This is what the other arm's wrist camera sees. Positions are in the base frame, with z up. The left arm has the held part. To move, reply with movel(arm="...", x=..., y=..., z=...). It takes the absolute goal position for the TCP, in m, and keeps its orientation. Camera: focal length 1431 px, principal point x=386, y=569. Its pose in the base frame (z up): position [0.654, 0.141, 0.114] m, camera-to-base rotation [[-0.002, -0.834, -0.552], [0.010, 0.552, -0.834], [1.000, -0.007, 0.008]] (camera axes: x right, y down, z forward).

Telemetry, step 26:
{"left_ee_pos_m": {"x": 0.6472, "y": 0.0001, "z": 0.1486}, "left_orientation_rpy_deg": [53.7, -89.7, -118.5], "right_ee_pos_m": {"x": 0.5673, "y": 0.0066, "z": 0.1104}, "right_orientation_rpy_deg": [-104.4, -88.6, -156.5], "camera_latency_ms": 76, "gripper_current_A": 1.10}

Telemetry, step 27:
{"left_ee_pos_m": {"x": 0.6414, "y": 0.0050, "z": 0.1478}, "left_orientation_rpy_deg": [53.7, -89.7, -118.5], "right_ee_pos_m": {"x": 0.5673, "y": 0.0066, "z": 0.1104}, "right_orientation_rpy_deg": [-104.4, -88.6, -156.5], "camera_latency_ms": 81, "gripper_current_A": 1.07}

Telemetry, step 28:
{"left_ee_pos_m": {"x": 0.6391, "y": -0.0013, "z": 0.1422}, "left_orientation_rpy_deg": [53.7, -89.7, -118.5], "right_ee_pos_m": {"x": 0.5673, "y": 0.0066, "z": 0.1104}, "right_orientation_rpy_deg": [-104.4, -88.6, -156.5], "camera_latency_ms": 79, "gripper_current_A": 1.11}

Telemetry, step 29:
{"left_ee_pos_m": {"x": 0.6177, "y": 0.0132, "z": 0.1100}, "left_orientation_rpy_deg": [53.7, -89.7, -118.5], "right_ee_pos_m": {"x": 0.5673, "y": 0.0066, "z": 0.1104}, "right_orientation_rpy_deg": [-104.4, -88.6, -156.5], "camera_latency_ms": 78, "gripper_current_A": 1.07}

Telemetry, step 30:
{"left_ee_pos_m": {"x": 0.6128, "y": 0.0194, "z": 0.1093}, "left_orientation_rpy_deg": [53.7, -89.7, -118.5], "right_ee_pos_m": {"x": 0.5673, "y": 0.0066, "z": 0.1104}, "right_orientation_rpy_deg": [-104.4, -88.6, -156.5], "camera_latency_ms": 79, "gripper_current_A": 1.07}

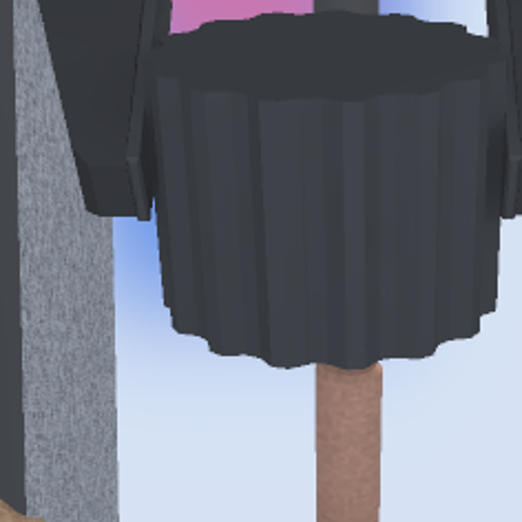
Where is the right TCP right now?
{"x": 0.5673, "y": 0.0066, "z": 0.1104}
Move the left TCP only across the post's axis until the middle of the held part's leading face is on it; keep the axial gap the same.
movel(arm="left", x=0.6128, y=0.0105, z=0.1110)
